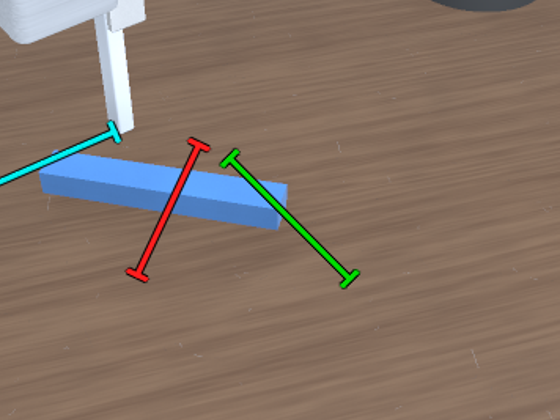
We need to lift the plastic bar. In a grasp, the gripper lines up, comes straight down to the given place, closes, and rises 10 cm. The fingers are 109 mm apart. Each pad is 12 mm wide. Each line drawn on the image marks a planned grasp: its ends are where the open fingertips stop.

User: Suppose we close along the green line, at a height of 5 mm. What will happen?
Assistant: It slips out as the fingers close.
